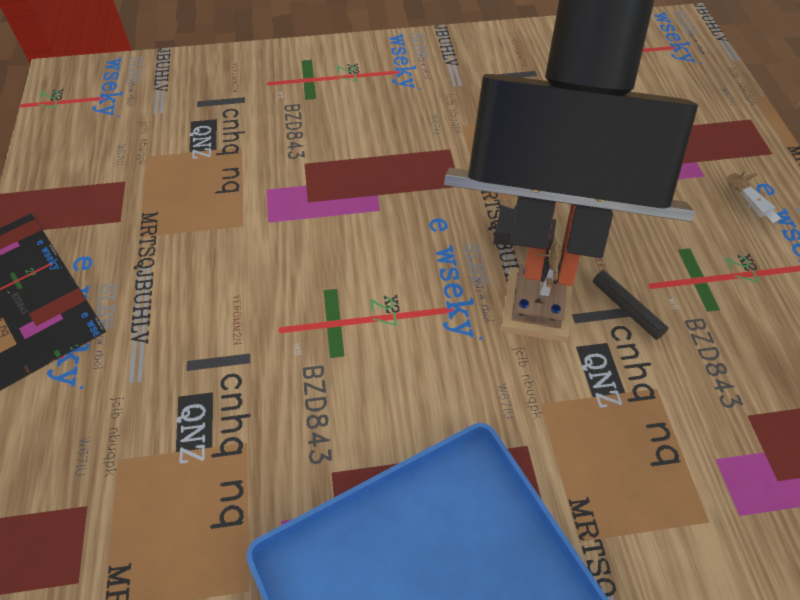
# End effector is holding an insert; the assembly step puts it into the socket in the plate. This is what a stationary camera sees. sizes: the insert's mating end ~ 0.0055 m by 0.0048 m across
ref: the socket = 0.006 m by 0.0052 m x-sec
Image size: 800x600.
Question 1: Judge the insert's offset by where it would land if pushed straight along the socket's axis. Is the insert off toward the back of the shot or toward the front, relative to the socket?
Toward the back
